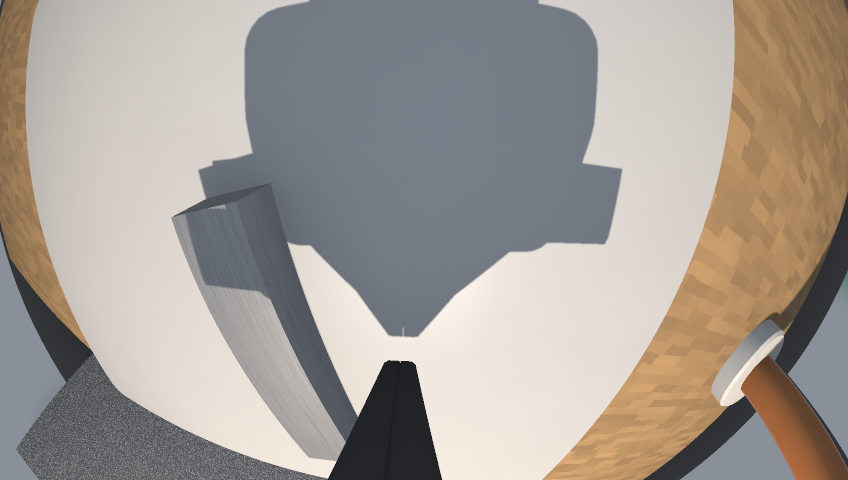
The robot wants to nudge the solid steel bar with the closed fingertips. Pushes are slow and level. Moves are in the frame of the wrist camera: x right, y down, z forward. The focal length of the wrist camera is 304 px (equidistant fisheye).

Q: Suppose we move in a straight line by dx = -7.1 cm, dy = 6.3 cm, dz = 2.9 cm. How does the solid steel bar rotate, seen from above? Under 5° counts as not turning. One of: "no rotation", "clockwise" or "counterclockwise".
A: clockwise

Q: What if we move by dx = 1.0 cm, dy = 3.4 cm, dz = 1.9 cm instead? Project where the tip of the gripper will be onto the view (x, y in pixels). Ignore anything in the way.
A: (424, 408)
